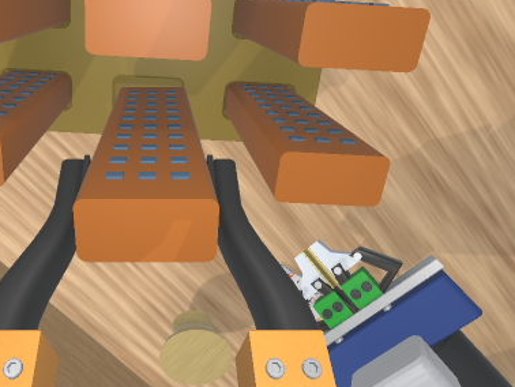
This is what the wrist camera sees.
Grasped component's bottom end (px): [152, 103]
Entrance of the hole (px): [148, 96]
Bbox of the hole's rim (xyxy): [114, 76, 182, 115]
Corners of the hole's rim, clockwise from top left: [114, 76], [182, 80], [180, 115], [114, 111]
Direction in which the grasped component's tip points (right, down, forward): [0.00, -0.36, 0.93]
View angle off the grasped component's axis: 14 degrees
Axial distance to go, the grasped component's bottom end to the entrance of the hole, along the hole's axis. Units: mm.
Unclear from nearly end-on: roughly 0 to 16 mm. A look from the side would settle it.
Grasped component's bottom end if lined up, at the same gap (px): [147, 100]
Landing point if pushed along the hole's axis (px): [152, 99]
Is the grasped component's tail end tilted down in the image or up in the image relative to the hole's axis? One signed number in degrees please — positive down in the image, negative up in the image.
0
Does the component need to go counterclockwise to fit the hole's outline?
No
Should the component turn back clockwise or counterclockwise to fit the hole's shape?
clockwise
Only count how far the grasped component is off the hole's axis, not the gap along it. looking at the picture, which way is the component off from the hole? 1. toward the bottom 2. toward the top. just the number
1
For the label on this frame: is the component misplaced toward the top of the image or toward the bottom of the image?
Bottom
